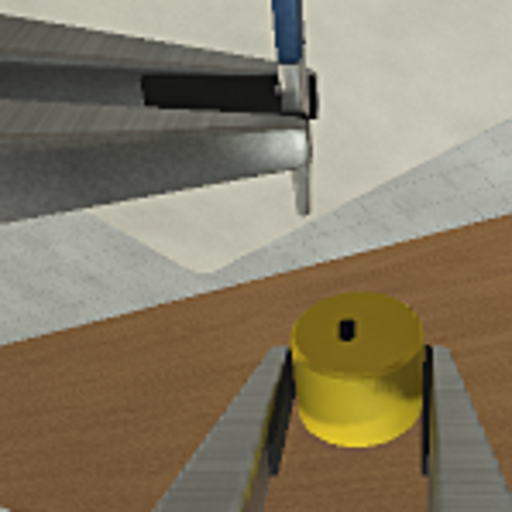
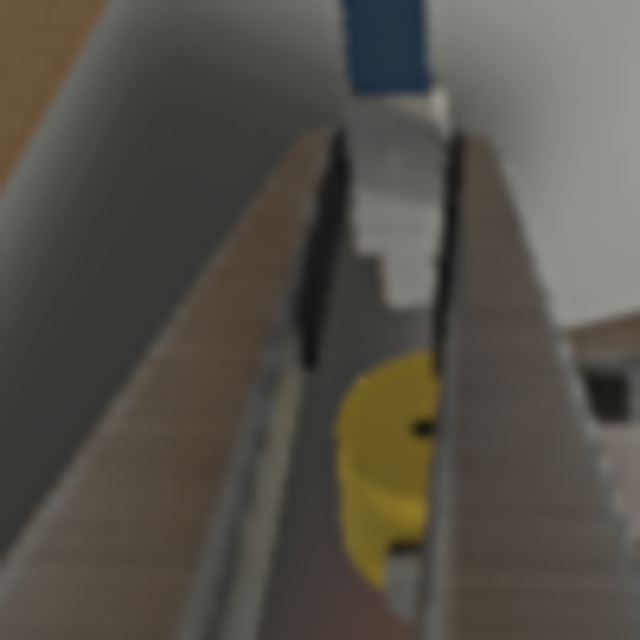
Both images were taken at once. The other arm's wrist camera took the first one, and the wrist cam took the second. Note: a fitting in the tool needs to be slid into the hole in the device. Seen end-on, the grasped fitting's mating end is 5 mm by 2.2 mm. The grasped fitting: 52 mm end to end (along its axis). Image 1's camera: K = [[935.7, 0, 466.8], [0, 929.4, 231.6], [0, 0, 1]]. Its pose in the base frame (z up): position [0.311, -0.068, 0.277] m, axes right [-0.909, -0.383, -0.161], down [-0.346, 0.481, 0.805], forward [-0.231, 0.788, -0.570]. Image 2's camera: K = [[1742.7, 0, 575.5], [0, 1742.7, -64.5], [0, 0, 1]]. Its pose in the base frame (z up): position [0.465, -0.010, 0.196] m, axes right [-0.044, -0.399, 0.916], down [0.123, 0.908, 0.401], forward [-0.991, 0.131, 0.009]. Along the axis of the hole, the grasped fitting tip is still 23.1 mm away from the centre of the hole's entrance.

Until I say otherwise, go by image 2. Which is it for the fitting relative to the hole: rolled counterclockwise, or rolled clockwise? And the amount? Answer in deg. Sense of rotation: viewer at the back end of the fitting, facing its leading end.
Unclear from this view: probably between 3 deg clockwise and 29 deg counterclockwise. A closer look or another angle would help.
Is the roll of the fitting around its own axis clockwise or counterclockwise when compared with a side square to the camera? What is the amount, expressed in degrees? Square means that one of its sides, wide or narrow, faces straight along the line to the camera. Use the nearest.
Hard to tell from this view: probably between 42 deg clockwise and 2 deg counterclockwise. I'd look again from closer, or from another side.
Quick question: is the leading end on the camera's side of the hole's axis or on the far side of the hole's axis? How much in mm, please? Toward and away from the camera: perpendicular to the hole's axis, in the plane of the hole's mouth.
5.2 mm to the camera's side
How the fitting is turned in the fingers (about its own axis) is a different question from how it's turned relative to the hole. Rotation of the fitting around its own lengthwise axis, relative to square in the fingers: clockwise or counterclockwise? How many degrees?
Can't tell exactly from this view: probably between 27 deg clockwise and 5 deg counterclockwise. A closer look or another angle would help.
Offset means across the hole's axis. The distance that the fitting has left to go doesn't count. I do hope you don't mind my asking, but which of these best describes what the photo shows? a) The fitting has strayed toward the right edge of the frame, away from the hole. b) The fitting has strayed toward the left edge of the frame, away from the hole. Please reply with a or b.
b
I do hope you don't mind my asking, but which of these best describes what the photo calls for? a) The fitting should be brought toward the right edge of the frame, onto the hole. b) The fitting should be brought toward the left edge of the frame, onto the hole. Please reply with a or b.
a
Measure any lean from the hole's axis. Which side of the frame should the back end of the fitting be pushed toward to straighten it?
Right
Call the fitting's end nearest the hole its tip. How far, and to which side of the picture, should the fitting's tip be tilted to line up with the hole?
2° to the left
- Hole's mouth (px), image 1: [347, 329]
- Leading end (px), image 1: [304, 207]
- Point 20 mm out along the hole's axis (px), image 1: [340, 231]
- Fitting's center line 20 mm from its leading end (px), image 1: [294, 86]
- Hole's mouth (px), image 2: [437, 428]
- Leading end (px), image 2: [410, 298]
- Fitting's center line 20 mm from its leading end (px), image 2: [395, 132]
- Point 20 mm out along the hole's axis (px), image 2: [432, 285]
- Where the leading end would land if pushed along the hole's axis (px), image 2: [416, 467]
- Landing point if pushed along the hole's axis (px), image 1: [315, 323]
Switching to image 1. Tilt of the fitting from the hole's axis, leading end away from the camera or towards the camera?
Towards
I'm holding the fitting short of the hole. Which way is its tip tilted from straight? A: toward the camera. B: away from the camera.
A
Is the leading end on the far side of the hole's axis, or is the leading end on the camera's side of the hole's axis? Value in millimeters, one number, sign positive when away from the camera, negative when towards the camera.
2.4
